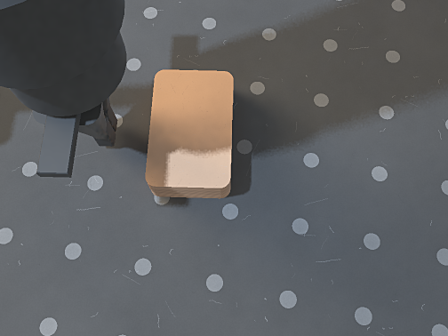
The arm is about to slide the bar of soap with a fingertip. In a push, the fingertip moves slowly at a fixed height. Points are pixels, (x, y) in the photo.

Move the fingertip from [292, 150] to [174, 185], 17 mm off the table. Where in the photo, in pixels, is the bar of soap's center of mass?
[192, 133]

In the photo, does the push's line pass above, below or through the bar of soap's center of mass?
Below it

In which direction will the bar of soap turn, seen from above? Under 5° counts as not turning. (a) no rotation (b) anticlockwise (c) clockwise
c
